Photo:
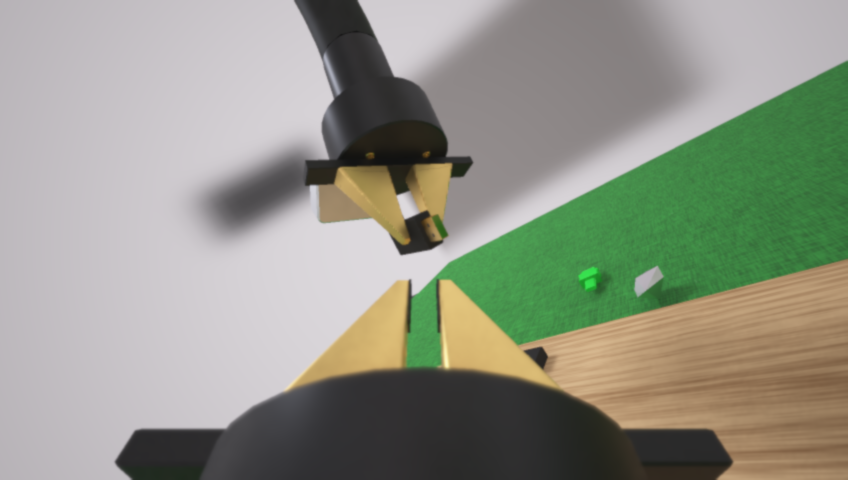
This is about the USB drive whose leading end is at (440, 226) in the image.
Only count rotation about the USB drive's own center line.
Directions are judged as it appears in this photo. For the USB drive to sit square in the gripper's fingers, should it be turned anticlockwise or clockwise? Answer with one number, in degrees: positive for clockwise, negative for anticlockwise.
20
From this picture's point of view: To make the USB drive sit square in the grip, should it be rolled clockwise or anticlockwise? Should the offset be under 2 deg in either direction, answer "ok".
clockwise
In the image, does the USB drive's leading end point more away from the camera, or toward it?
toward
